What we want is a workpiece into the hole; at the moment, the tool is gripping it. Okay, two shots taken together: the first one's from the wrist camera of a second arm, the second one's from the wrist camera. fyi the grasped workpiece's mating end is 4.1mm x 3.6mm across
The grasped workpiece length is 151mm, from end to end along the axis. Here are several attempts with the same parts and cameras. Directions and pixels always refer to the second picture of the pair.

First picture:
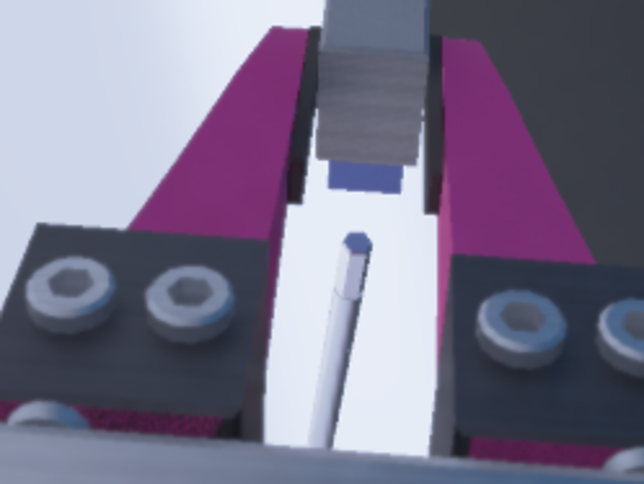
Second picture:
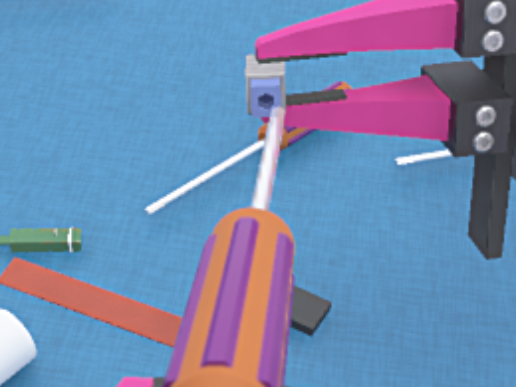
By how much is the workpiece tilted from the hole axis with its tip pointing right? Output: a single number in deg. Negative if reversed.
4
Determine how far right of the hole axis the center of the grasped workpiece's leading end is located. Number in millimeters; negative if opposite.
3
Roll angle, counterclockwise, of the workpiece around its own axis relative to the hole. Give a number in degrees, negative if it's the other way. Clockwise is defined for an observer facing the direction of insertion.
-6
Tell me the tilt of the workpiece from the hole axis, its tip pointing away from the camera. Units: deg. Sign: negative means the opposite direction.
4
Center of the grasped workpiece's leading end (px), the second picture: (278, 113)

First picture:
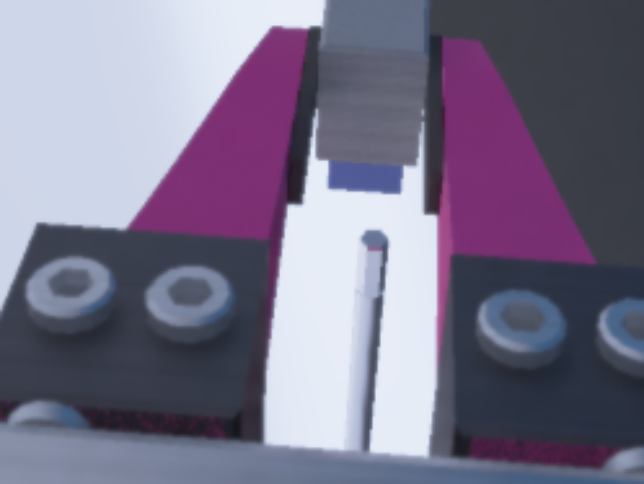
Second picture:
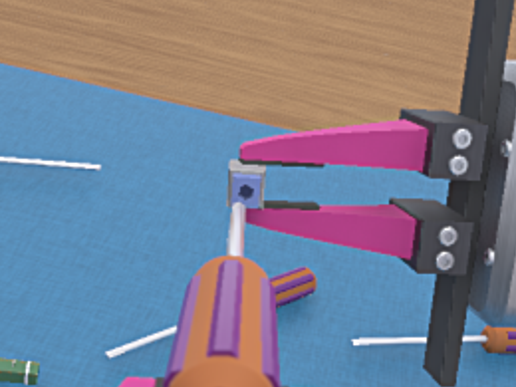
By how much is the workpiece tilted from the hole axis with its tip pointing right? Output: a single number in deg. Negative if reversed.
0
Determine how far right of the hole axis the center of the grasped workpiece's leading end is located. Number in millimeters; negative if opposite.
-2
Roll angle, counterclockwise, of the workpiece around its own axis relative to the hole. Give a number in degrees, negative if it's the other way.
-5
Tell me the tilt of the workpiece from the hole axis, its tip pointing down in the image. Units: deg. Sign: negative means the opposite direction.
0
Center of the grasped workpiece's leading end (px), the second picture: (238, 208)

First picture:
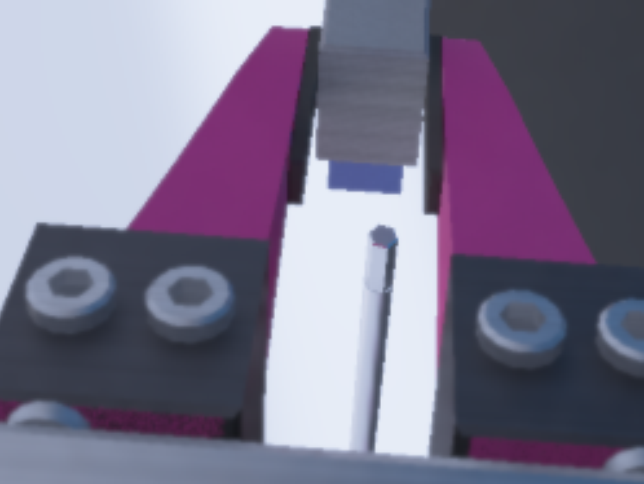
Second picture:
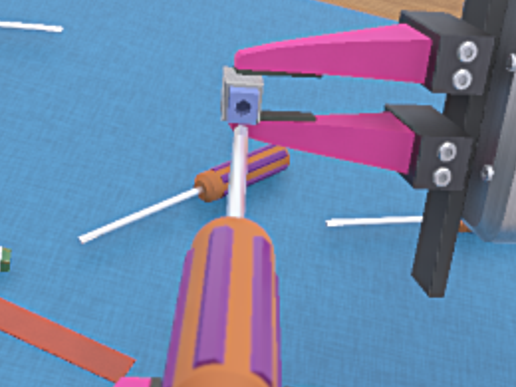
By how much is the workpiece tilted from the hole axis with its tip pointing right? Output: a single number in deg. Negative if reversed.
3
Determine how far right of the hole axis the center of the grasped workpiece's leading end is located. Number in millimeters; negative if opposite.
-1
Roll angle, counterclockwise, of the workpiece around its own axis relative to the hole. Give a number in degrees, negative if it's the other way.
11
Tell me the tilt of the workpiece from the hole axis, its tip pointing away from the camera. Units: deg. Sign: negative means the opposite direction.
1
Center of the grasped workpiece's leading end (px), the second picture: (241, 131)

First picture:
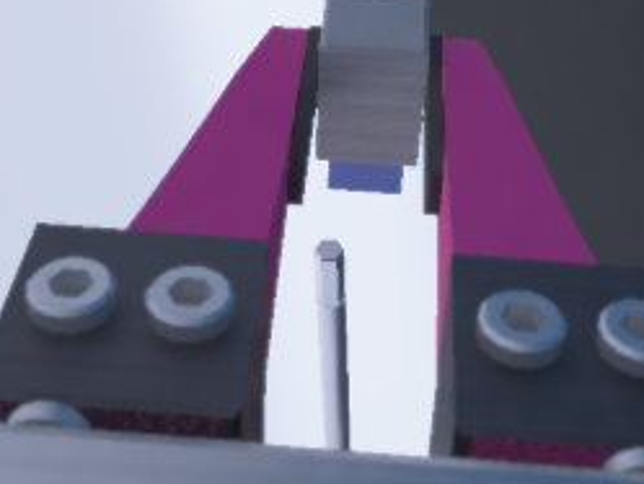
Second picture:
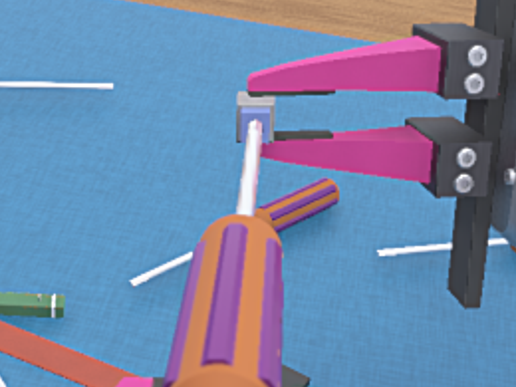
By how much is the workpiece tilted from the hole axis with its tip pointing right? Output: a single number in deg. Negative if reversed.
2
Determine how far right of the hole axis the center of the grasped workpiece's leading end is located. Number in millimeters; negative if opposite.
0
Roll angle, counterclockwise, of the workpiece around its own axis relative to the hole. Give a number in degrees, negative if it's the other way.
-4
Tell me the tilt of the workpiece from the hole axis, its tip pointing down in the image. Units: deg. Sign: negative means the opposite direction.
-3
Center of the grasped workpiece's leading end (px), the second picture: (255, 126)
